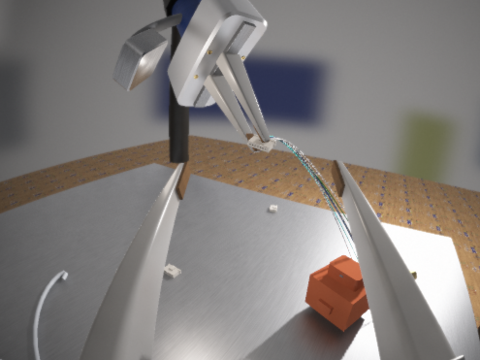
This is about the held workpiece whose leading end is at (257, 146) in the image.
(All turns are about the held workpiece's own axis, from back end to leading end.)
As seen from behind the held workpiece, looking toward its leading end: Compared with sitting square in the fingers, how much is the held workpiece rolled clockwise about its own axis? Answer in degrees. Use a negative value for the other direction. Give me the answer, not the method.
30.8
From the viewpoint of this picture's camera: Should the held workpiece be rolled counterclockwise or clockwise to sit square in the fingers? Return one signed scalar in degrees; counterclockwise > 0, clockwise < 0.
-30.8
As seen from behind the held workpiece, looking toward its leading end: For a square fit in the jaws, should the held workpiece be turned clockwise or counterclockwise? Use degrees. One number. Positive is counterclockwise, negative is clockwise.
30.8
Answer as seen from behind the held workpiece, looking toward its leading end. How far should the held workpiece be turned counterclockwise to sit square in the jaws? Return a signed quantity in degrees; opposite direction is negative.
30.8
